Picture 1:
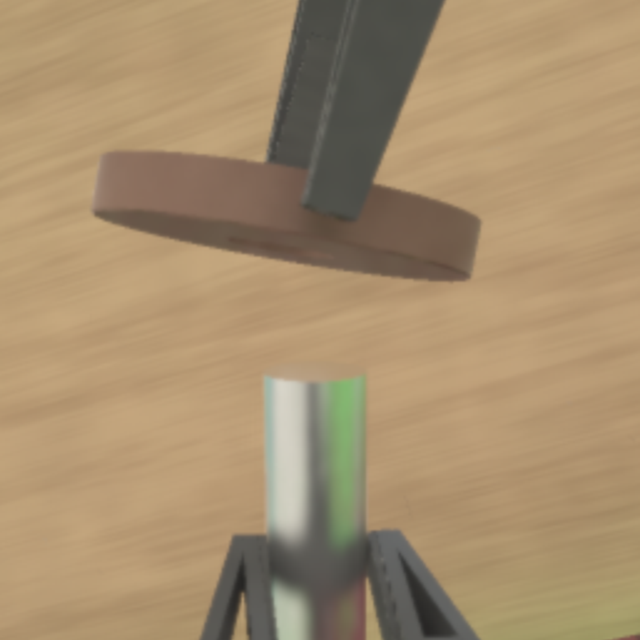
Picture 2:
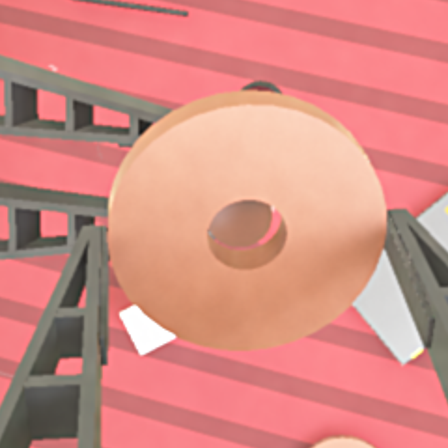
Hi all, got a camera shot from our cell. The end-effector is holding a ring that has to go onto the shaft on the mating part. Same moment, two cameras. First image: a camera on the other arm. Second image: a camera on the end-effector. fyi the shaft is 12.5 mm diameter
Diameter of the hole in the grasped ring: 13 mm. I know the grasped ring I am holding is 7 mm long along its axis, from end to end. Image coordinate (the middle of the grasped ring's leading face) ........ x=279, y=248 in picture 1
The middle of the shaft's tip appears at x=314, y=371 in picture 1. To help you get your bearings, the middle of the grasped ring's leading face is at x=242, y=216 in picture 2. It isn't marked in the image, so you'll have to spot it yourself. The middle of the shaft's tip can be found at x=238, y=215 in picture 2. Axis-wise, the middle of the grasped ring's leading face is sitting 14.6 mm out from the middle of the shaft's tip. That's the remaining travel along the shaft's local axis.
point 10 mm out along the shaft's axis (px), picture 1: x=314, y=288
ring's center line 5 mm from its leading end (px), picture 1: x=286, y=206
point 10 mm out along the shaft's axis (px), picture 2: x=235, y=230
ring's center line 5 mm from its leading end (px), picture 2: x=246, y=230
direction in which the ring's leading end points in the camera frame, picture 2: [-0.02, -0.42, 0.91]
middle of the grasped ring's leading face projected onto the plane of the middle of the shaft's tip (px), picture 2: x=246, y=194
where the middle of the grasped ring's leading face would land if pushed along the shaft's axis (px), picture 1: x=280, y=369

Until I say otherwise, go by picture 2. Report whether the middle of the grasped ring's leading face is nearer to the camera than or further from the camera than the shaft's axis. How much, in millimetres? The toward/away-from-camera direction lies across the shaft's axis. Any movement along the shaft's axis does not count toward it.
nearer, 4.2 mm

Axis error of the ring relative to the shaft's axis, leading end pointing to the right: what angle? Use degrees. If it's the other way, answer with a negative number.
-11

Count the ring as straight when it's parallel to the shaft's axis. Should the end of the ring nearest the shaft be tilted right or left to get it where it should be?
right

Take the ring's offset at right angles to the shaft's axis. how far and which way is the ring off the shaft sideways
0.8 mm right

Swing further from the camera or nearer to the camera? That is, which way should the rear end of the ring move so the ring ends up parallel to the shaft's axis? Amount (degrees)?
nearer, 10°

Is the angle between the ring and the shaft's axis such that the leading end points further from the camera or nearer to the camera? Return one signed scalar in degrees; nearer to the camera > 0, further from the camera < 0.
10
